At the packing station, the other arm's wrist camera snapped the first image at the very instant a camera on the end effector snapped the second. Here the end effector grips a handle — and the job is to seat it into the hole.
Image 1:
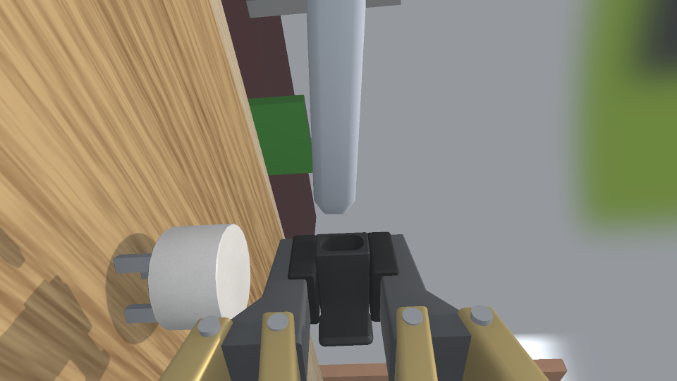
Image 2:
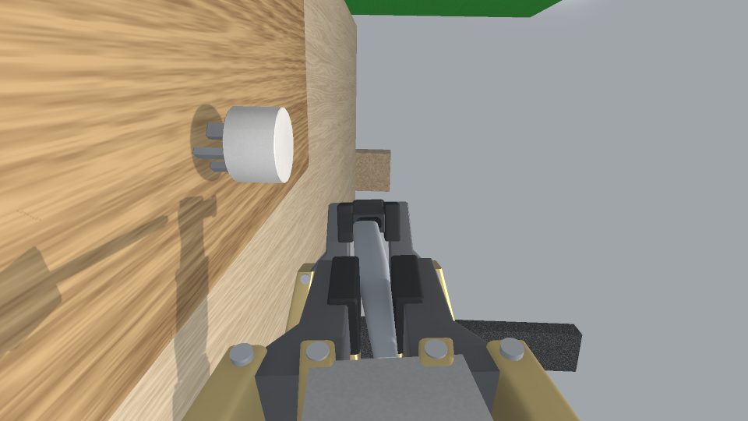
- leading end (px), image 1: (334, 210)
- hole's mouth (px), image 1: (342, 242)
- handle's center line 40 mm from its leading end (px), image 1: (335, 58)
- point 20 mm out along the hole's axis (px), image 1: (339, 181)
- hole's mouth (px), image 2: (368, 223)
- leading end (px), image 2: (365, 223)
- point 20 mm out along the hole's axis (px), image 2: (368, 233)
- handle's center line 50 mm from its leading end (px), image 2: (371, 267)
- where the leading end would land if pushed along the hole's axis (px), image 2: (365, 219)
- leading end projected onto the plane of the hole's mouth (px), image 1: (336, 238)
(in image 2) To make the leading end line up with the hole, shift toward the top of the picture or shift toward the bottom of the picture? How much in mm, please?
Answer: down, 1.8 mm
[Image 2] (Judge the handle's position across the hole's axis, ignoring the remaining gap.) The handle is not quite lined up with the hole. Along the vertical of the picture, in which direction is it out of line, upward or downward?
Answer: Upward
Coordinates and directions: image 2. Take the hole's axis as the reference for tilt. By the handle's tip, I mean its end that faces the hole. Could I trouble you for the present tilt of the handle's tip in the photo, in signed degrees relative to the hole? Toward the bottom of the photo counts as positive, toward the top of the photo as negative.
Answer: -5°
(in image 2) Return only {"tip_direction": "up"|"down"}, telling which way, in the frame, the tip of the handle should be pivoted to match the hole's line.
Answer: {"tip_direction": "down"}
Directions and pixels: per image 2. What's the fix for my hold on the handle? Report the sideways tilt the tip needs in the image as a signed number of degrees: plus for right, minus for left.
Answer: 3°
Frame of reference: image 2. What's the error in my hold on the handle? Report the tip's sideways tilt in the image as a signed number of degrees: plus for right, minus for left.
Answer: -3°
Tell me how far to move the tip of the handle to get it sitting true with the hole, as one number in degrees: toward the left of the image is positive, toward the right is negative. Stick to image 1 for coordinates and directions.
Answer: -3°
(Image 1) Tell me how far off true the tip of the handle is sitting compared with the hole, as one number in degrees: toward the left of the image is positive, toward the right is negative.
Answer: 3°
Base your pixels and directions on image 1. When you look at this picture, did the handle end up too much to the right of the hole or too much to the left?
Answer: left
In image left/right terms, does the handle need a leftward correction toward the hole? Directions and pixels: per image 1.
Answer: No
